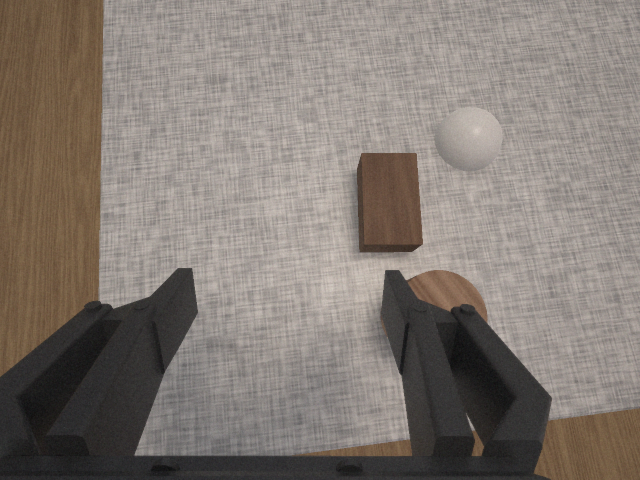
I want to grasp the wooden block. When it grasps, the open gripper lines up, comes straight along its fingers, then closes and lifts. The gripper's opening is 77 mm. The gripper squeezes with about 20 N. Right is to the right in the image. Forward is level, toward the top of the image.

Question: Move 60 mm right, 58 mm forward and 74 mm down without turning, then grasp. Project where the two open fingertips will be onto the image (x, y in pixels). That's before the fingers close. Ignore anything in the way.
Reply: (332, 210) and (451, 212)

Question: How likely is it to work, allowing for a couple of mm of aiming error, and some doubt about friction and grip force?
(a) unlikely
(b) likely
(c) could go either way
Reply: c
